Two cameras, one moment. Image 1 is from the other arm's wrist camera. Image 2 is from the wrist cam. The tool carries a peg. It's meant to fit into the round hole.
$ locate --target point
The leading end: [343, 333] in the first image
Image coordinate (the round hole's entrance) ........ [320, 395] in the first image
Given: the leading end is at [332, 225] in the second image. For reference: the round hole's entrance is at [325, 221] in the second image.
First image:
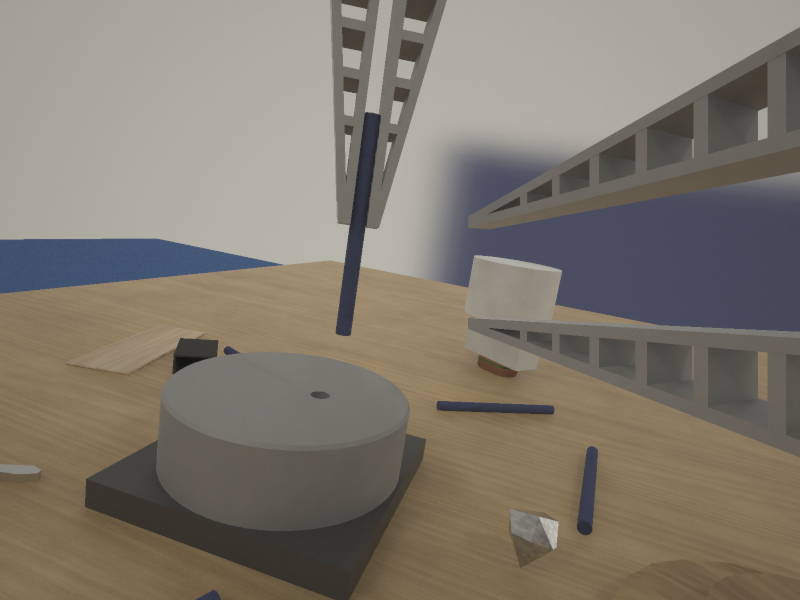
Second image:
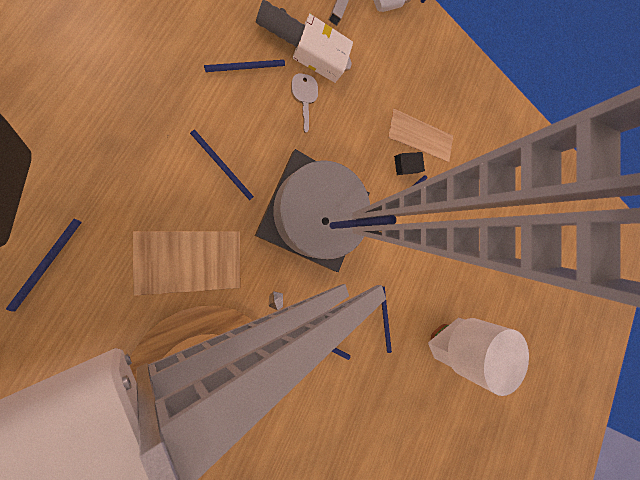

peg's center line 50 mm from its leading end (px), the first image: [364, 173]
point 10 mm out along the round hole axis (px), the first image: [323, 366]
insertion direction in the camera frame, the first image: [-0.15, 0.97, 0.18]
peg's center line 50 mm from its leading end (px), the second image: [372, 221]
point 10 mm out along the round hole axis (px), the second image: [330, 220]
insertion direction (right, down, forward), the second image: [-0.37, 0.00, 0.93]
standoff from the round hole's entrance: 22.9 mm
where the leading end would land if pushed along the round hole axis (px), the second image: [320, 226]
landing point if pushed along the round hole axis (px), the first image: [333, 401]

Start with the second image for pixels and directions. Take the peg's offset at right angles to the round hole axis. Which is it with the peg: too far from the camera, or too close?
Too close to the camera, 5.0 mm.
